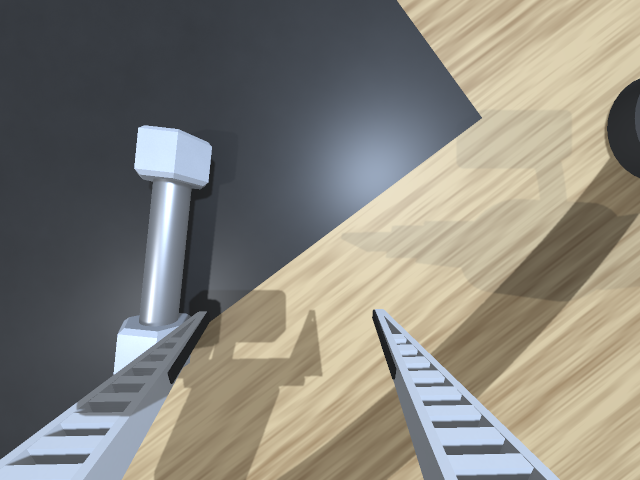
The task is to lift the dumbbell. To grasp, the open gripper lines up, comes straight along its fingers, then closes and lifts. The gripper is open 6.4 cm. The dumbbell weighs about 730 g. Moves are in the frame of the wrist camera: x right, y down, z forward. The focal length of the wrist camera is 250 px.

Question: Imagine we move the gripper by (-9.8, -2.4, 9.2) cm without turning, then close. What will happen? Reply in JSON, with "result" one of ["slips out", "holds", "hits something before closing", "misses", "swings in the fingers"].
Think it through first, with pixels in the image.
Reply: Open fingertips: (134, 248) and (218, 247)
Their height above the table: 1.2 cm
Way in: clear.
The fingers overlap it by 2.4 cm from their tips.
Width at the pads: 2.4 cm
Once gripped, the pads press on it about 5° from head-on.
Weight: about 730 g
Center of mass: (166, 251)
The pads can hold that.
Answer: {"result": "holds"}
